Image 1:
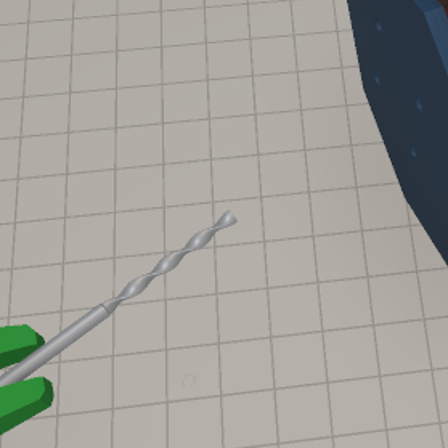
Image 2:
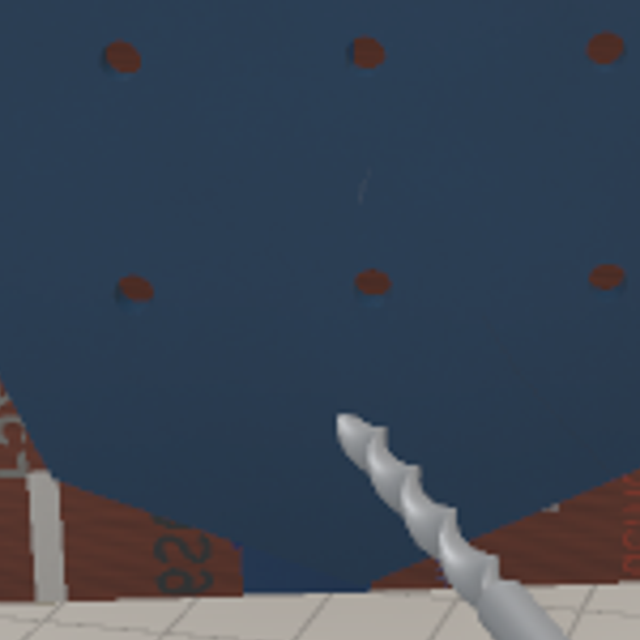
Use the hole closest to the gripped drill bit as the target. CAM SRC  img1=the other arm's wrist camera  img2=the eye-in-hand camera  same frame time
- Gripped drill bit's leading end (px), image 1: [233, 215]
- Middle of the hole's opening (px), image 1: [413, 151]
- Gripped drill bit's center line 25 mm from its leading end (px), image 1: [138, 285]
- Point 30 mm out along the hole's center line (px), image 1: [293, 196]
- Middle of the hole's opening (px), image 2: [372, 288]
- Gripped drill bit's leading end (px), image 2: [355, 428]
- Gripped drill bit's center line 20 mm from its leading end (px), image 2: [436, 526]
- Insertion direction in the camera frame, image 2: [-0.06, -0.22, 0.97]
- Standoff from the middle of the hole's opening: 44 mm
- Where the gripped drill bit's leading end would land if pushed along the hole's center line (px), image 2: [378, 259]
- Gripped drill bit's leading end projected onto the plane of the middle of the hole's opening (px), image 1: [414, 148]
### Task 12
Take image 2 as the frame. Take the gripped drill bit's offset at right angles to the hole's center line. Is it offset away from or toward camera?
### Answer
Toward
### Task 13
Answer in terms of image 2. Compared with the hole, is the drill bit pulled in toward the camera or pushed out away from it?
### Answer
Pulled in
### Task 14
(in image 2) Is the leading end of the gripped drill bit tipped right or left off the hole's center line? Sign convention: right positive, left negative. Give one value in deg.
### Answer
-18
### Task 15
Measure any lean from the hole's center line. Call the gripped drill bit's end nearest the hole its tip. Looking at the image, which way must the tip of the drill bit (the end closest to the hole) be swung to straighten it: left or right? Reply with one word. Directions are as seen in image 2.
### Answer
right
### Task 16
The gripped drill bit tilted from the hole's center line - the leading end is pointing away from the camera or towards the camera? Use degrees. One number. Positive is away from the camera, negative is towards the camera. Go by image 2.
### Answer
4
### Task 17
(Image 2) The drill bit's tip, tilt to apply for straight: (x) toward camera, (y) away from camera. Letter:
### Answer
x
